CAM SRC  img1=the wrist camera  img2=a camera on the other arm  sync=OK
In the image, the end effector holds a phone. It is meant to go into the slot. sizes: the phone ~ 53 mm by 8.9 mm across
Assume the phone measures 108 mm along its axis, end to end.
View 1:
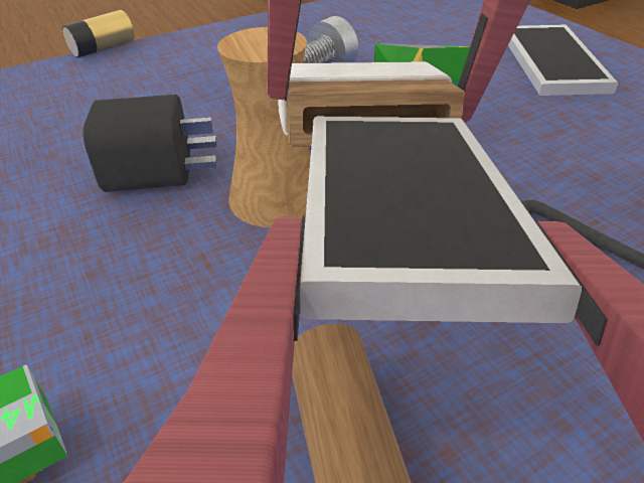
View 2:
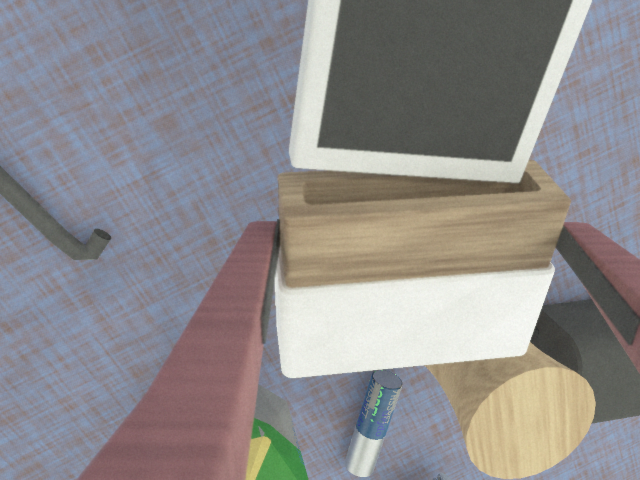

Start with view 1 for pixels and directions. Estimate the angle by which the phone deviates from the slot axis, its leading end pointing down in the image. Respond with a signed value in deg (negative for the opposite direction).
-1.1

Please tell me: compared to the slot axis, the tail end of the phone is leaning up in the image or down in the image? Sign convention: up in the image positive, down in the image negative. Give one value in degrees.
-1.1

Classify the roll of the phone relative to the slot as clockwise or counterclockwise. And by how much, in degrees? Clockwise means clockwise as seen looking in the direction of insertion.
0.0 degrees

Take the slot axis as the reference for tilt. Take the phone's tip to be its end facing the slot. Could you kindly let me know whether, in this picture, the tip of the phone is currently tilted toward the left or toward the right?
The tip is tilted toward the right.

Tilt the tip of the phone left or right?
Left

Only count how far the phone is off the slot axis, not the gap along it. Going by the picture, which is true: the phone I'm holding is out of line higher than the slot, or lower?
lower

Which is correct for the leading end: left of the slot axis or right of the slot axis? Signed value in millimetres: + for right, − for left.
3.0
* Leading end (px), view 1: (387, 129)
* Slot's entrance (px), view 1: (377, 118)
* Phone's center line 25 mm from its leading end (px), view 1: (394, 153)
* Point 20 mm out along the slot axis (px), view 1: (390, 135)
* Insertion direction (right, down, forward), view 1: [-0.12, -0.46, 0.88]
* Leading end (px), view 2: (406, 166)
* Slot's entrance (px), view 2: (421, 186)
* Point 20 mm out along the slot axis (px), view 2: (433, 102)
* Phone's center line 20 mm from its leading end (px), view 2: (429, 79)
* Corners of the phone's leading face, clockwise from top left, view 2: (288, 148), (505, 164), (521, 183), (292, 167)
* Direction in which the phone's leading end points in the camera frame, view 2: [-0.15, 0.81, 0.56]
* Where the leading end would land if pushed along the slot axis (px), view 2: (404, 180)
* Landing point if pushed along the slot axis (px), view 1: (385, 126)
